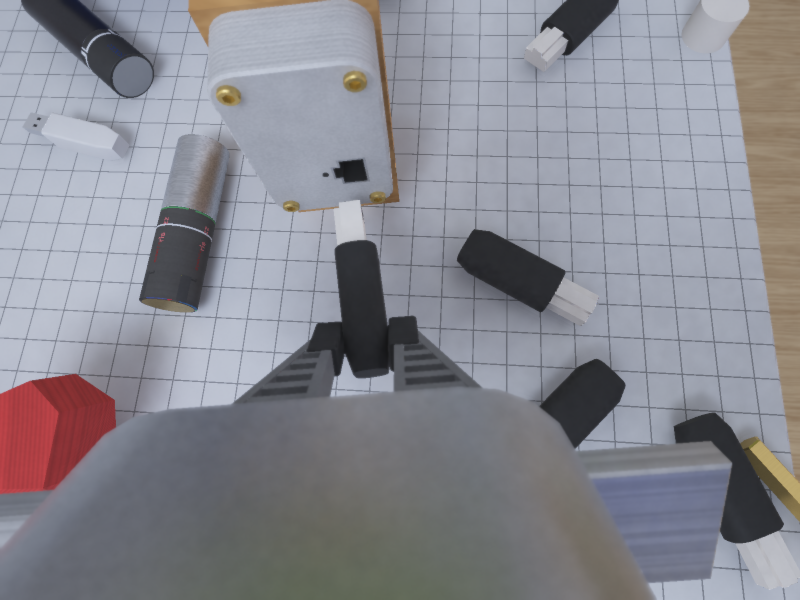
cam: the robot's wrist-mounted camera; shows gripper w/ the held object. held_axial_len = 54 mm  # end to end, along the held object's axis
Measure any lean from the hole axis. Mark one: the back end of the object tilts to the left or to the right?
right

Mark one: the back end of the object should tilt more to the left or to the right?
left

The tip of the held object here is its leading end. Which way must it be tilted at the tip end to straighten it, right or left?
right

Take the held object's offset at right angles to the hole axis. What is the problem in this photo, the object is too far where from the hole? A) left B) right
A

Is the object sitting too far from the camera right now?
Yes

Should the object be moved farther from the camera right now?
No
